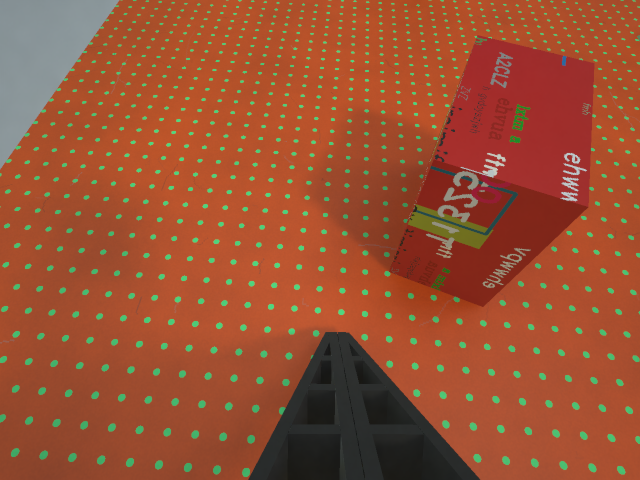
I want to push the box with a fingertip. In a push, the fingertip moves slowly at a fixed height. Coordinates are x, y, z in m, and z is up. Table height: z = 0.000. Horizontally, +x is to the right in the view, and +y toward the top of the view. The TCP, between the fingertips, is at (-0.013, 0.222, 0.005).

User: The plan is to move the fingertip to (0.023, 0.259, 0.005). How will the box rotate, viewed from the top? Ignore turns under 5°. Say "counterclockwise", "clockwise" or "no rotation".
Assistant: no rotation
